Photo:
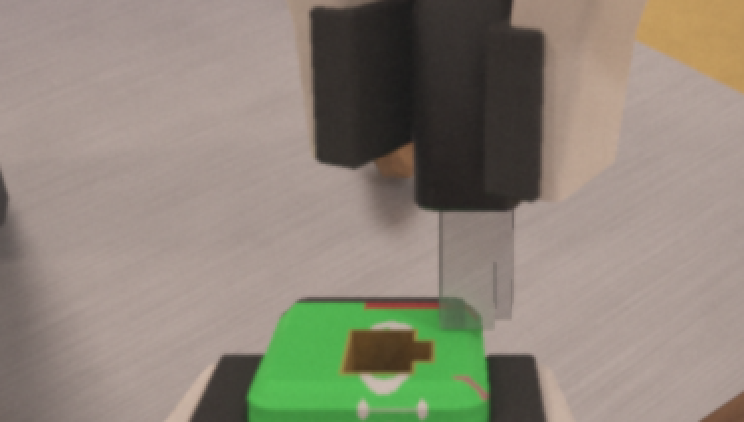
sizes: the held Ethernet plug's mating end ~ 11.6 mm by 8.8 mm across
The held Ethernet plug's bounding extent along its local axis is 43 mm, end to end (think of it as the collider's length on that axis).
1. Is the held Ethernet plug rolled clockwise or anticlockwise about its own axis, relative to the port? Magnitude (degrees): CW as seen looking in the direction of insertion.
1.8 deg clockwise

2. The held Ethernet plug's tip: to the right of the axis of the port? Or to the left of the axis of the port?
Right

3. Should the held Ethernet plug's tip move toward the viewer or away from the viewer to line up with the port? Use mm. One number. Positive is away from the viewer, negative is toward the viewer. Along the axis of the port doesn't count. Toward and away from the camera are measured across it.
-11.3

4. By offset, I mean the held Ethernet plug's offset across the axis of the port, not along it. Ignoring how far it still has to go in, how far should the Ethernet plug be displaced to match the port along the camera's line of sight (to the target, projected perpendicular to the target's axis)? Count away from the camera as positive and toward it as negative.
-11.3 mm

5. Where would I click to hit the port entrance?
[380, 351]

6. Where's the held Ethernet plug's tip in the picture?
[467, 312]

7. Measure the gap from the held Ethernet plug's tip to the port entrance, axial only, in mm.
0.2

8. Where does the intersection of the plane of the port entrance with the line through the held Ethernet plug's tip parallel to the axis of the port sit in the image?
[467, 314]

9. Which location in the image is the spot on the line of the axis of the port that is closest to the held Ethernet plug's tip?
[380, 350]
